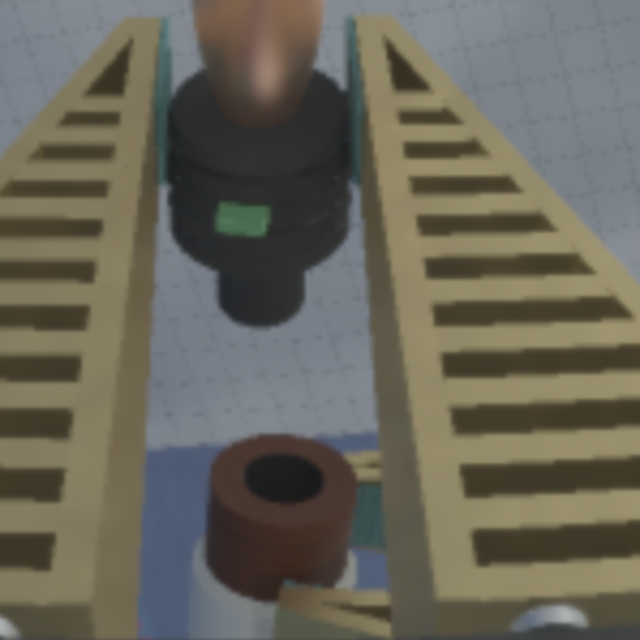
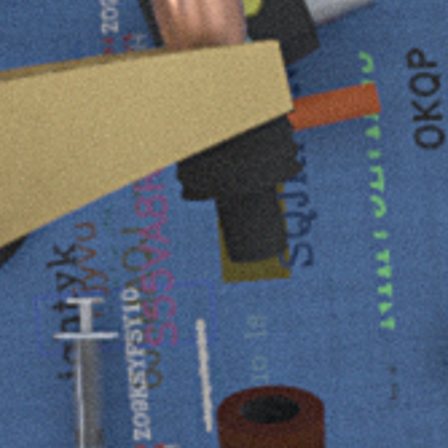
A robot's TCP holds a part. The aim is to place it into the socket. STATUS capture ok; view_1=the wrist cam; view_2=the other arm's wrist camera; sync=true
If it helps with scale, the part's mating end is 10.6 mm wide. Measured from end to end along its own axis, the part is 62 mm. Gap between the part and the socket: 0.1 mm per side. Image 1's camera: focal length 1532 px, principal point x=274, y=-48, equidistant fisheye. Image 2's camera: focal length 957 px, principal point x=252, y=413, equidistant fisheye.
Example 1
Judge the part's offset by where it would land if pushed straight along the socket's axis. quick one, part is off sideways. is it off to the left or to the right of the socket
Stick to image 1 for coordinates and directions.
to the left
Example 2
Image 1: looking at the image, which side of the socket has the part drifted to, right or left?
left
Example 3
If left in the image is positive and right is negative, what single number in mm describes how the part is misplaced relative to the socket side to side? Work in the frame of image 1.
+5.0 mm
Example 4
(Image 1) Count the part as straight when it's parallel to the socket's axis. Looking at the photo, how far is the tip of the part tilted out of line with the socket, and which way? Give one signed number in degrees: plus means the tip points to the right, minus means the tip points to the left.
4°
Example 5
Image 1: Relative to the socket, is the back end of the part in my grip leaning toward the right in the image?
No
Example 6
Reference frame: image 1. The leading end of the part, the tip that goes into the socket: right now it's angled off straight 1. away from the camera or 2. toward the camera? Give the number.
1
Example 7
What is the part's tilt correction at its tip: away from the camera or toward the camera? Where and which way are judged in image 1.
The tip needs 10° toward the camera.
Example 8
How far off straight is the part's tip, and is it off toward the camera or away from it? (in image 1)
10°, away from the camera
